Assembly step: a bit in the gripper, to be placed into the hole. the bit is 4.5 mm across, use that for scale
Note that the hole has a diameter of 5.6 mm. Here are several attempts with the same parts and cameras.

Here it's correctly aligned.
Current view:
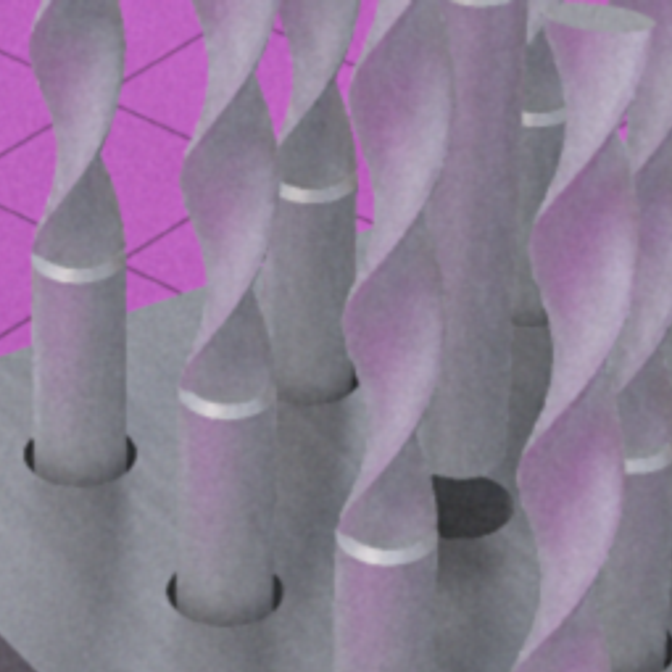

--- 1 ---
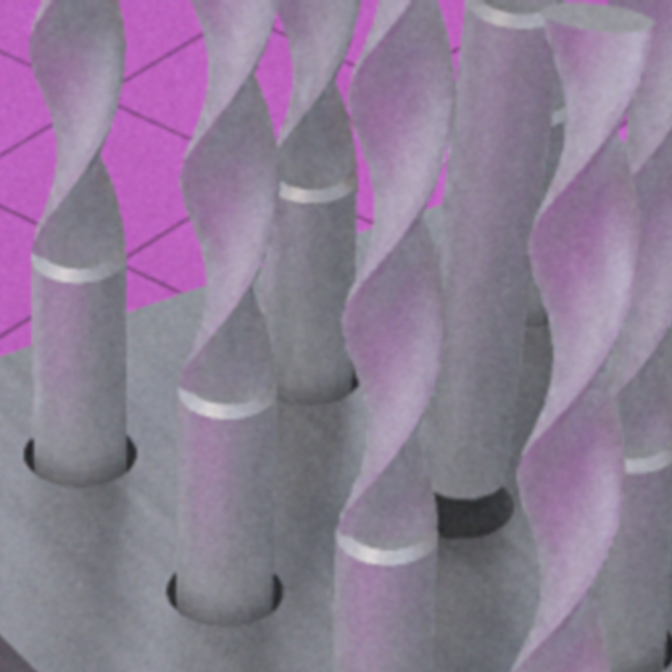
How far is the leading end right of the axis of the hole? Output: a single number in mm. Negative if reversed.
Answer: 0.0

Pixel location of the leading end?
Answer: (458, 478)

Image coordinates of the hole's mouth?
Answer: (456, 505)

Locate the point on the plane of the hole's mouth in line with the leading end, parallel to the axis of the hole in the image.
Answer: (457, 504)

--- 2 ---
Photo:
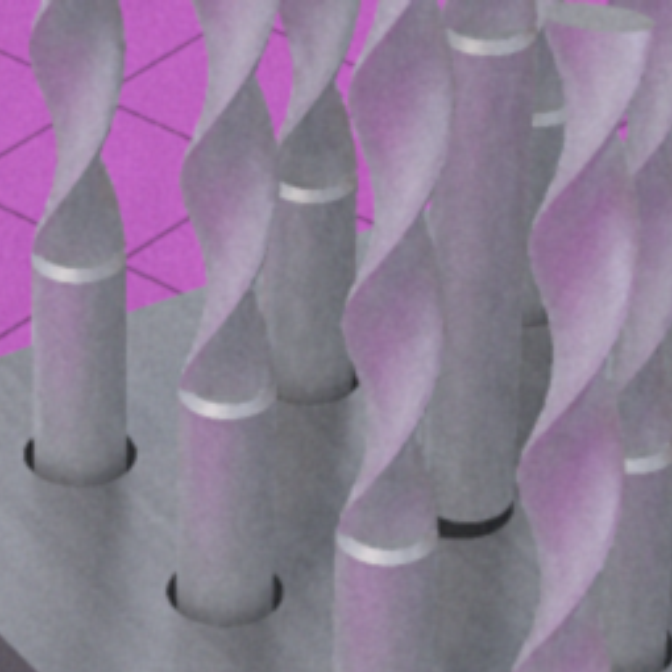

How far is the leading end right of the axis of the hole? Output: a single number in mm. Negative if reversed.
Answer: 0.4

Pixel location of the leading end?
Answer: (465, 501)

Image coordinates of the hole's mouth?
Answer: (456, 505)

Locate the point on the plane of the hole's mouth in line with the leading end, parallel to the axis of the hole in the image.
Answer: (464, 504)

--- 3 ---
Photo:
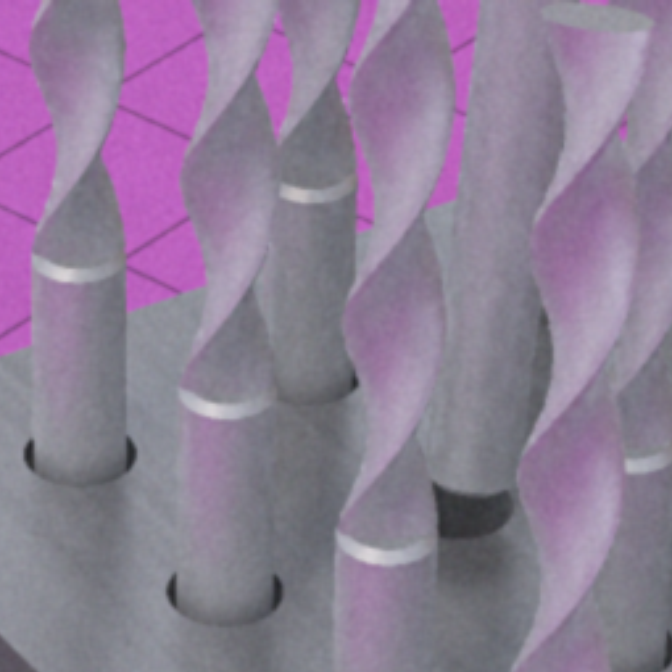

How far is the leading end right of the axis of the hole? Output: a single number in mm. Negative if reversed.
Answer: 0.6

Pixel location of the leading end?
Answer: (470, 479)

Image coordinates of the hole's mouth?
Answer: (456, 505)

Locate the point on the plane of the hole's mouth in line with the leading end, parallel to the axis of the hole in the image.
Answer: (468, 517)

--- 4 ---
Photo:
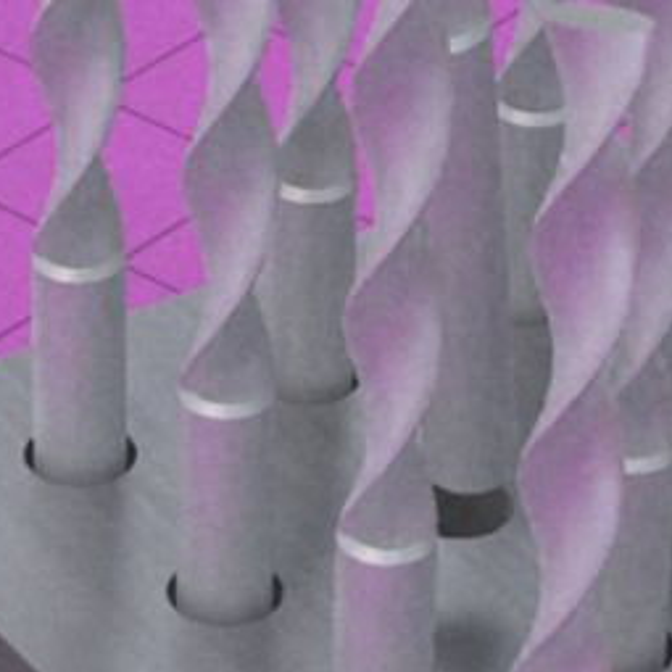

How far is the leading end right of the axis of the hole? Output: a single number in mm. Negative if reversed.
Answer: 0.6

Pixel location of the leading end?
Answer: (471, 467)

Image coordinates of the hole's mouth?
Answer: (456, 505)

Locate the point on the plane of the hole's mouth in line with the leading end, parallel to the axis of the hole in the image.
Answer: (467, 551)

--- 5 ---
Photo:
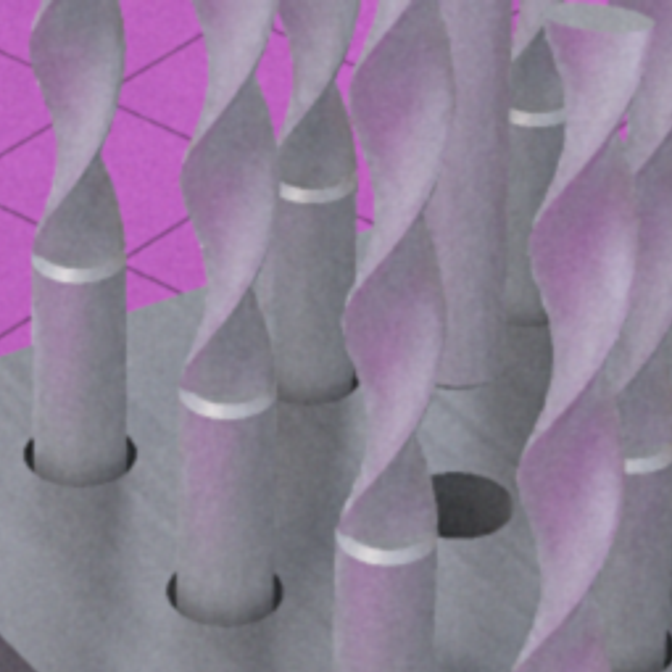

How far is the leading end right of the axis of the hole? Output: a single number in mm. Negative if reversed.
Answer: -0.3

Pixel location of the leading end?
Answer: (455, 374)

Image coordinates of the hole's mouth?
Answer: (456, 505)

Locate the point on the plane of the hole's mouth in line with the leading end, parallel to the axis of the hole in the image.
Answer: (448, 540)

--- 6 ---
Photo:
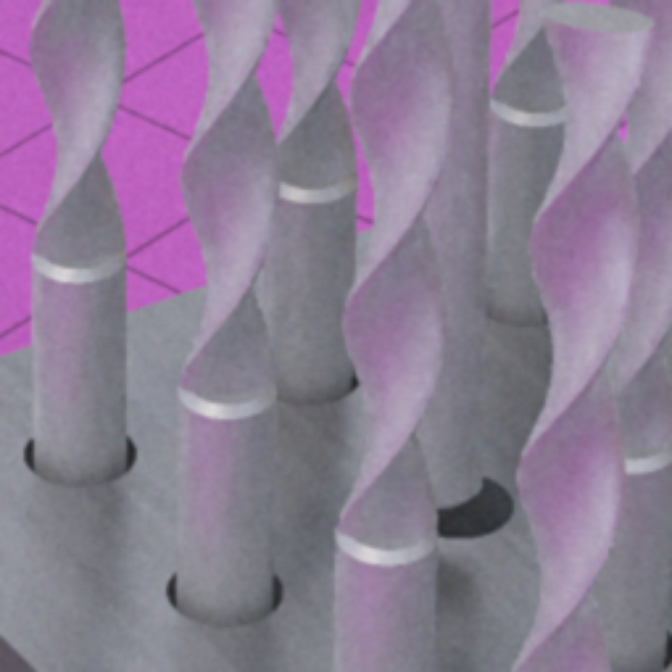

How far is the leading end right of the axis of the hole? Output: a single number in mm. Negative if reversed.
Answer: -1.1

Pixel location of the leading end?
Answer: (434, 490)

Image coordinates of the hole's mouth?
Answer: (456, 505)

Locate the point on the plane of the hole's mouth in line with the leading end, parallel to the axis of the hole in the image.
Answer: (432, 534)

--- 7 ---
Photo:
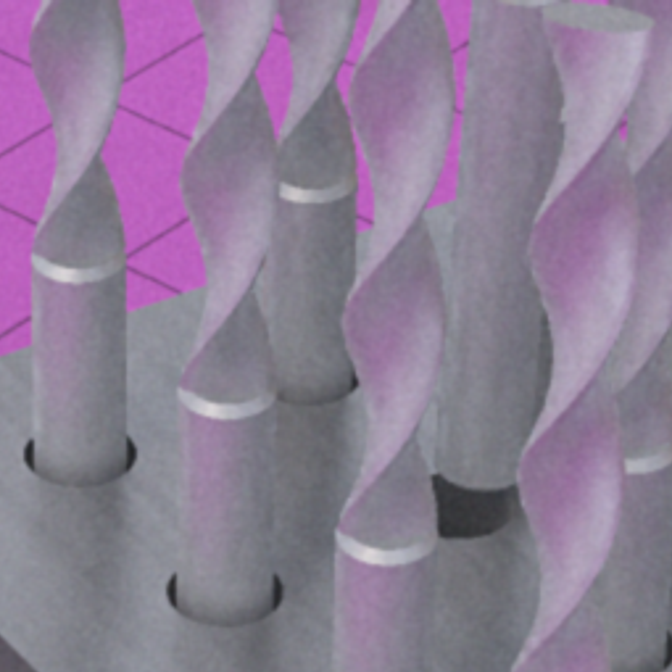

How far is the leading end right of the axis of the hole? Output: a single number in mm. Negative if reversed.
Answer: 1.1

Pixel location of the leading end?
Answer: (479, 472)

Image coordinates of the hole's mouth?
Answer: (456, 505)

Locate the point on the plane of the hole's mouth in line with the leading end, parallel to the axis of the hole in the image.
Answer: (479, 486)
